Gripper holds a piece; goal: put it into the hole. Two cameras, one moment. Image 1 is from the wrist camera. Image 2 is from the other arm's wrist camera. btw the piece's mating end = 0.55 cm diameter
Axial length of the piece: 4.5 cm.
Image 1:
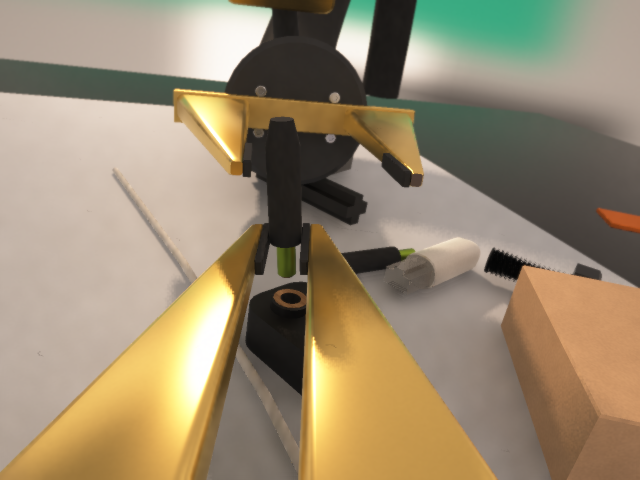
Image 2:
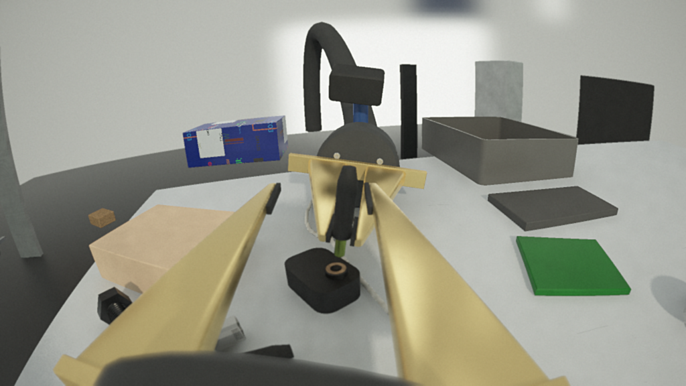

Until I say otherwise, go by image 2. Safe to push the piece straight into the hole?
Not yet. Swing the piece's top 9° left, pivoting on its tip. Move the piece 2.1 mm left. Then guide it straight in.
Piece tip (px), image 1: (286, 274)
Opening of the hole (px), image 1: (290, 298)
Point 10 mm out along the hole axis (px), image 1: (295, 269)
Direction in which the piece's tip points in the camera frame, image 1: [0.00, 0.91, 0.42]
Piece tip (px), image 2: (339, 255)
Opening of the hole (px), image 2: (335, 268)
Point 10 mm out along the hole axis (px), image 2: (334, 251)
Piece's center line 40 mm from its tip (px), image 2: (348, 178)
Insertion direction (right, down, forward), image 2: [0.05, 0.94, 0.35]
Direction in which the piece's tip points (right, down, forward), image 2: [-0.10, 0.93, 0.36]
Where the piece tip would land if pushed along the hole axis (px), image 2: (340, 268)
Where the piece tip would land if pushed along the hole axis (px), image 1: (283, 297)

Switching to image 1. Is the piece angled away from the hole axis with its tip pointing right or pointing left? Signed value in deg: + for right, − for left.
9

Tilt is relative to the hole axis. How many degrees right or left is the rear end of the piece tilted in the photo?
9° left.
